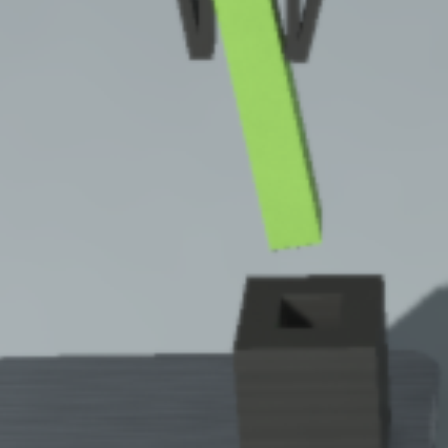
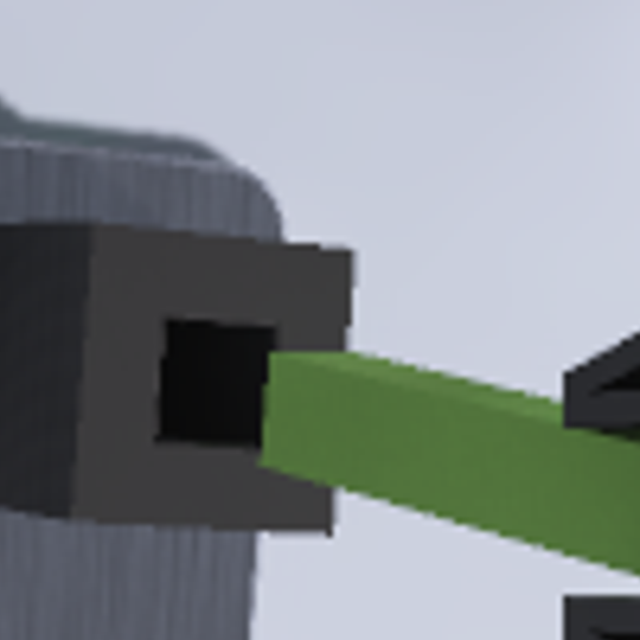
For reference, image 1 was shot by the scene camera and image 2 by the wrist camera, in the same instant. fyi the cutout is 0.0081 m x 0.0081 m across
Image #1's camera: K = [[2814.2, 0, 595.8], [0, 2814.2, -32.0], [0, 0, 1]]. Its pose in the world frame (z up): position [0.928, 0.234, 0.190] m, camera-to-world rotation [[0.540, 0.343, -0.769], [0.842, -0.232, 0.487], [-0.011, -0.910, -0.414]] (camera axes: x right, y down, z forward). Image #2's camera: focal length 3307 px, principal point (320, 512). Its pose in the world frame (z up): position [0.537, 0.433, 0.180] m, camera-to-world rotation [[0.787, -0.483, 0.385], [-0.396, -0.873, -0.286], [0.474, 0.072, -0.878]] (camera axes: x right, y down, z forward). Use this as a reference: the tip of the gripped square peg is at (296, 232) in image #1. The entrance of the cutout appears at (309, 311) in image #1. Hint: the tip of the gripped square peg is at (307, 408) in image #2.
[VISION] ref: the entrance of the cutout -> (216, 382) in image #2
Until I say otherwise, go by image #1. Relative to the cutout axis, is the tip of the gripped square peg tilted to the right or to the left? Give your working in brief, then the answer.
Tip at (296, 232)
30 mm back along its center line: (258, 55)
If it were straight, that would be at (284, 36)
The difference has a component of 27.2 px to the left
At about 7.59 px/mm, that's 27.2 / 7.59 = 3.6 mm
Its rear end leans asin(3.6 / 30) = 7° that way, so its tip points to the right
Answer: right
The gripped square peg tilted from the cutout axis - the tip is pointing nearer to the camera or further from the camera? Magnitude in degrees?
8° further
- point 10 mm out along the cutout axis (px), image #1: (306, 248)
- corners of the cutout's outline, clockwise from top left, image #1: (283, 296), (341, 295), (336, 325), (278, 326)
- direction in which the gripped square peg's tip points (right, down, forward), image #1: [0.11, 0.83, 0.55]
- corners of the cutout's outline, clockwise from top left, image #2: (166, 316), (275, 326), (265, 447), (156, 439)
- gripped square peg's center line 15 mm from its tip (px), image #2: (456, 447)
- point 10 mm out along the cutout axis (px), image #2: (286, 388)
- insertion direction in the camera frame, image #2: [-0.47, -0.07, 0.88]
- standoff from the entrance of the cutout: 12.6 mm
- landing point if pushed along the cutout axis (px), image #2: (217, 399)
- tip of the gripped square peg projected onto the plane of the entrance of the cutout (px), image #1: (301, 311)
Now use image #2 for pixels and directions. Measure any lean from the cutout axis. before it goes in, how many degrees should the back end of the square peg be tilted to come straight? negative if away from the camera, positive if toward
+9°
